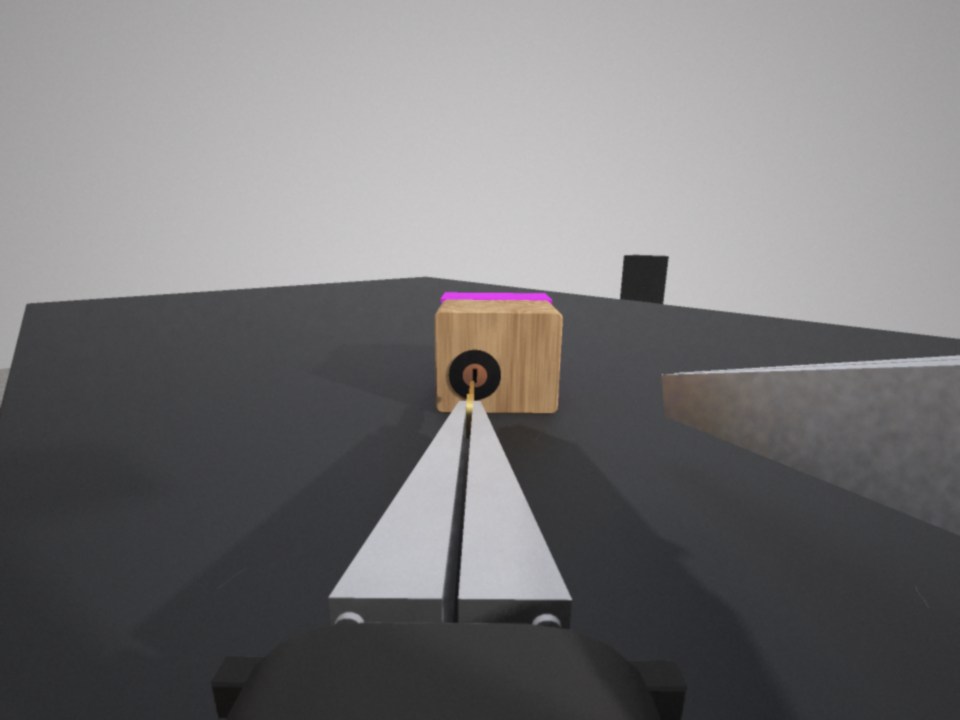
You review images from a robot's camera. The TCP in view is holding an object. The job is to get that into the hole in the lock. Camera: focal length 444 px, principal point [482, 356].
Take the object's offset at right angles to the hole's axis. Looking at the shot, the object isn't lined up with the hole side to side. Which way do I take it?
Right
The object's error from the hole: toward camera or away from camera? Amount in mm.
Away from camera, 2.3 mm.
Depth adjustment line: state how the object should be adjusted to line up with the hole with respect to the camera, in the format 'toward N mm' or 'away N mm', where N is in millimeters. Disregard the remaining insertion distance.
toward 2.3 mm
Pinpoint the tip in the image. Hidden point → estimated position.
[472, 386]
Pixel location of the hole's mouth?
[474, 375]
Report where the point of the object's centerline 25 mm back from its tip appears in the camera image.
[471, 402]
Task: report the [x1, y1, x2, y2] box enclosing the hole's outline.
[472, 368, 477, 383]
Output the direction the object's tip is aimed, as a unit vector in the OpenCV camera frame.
[0.00, -0.26, 0.96]
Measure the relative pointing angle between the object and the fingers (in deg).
0
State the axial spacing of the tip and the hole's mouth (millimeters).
13.2
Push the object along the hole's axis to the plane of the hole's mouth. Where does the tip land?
[472, 379]
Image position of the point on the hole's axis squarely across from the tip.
[474, 382]
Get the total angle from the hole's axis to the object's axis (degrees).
0
